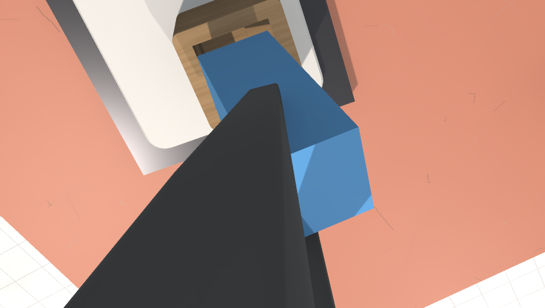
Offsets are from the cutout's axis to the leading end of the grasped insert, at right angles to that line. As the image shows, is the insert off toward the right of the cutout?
No

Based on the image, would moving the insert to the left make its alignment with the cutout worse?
Yes

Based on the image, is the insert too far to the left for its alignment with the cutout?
Yes

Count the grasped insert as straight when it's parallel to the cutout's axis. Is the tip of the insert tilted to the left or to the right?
The tip is tilted to the left.

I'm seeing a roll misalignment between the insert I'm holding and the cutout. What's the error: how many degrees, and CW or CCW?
3.7° CW

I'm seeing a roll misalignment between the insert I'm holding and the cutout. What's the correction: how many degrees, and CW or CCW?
3.7° CCW

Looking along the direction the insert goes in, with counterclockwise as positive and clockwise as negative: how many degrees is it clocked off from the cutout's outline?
-3.7°

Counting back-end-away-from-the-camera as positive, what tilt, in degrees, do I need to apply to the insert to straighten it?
-2.5 degrees

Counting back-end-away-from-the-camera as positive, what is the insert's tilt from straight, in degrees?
2.5 degrees

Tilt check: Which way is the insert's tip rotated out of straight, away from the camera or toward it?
The tip is rotated 2.5° toward the camera.
